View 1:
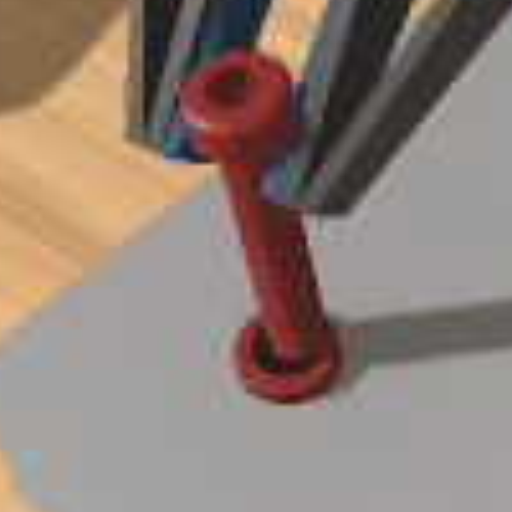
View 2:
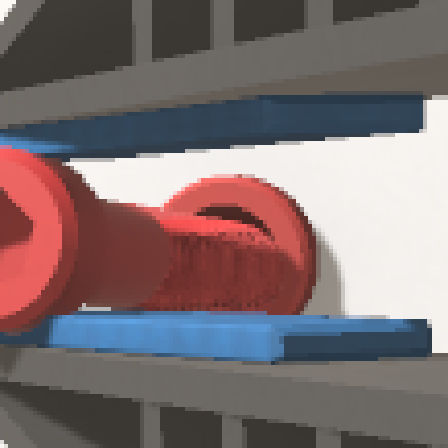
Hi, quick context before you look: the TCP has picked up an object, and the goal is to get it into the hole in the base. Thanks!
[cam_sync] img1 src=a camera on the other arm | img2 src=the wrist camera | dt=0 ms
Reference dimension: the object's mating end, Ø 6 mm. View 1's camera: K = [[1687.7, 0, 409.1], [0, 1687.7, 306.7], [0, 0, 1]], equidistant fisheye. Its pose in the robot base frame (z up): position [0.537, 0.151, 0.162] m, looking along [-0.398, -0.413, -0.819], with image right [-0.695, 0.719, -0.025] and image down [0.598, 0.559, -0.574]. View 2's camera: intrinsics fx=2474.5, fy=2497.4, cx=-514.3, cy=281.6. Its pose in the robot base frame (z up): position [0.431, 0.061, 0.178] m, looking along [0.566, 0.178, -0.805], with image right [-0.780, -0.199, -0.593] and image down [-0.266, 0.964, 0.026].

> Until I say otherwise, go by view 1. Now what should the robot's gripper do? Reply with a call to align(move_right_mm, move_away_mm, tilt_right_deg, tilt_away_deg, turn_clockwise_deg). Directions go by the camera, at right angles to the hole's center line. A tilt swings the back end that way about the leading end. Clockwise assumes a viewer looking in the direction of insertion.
align(-1.3, -0.6, 4, -2, 0)

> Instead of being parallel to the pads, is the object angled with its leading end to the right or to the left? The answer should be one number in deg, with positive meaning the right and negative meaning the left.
4
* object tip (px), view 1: (298, 334)
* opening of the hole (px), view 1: (286, 346)
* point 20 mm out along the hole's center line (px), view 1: (267, 218)
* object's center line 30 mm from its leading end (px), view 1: (244, 125)
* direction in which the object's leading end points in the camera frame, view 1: [0.10, 0.58, 0.81]
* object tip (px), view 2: (239, 271)
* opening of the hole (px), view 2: (223, 261)
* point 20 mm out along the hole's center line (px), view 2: (96, 268)
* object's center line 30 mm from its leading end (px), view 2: (27, 243)
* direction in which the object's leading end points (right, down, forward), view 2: [0.61, 0.04, 0.79]
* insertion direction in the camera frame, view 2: [0.59, -0.03, 0.81]
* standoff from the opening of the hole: 0.8 mm
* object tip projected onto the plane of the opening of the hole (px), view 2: (243, 271)
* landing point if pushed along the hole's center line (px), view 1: (299, 339)
